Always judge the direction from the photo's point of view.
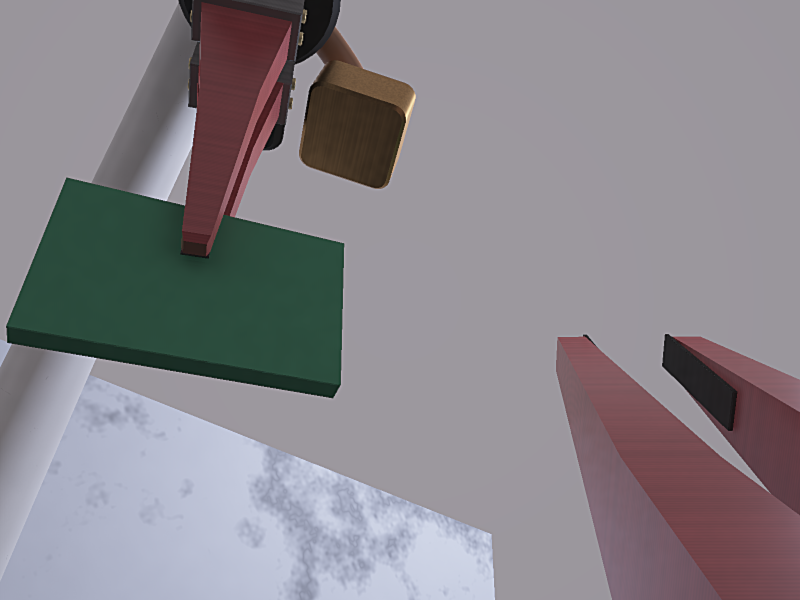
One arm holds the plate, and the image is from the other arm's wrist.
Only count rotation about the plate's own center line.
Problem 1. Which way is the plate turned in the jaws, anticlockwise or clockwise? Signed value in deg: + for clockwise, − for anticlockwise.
7

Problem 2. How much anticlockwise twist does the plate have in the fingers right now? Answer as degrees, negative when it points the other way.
-7
